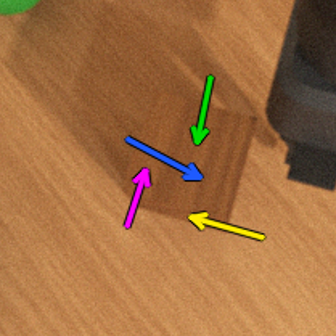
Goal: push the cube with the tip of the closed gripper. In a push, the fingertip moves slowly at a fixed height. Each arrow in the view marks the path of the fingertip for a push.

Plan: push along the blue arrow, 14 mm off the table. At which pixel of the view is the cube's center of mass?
(193, 166)

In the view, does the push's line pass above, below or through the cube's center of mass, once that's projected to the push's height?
Through it

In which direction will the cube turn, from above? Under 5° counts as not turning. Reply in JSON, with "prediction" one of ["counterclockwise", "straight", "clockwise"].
{"prediction": "straight"}
